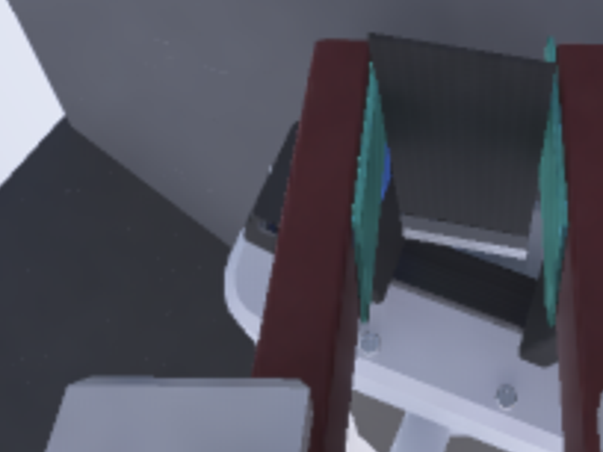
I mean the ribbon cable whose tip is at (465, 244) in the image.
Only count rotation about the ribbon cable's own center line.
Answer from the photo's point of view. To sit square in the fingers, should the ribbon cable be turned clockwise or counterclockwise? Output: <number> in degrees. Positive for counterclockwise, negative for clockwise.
9
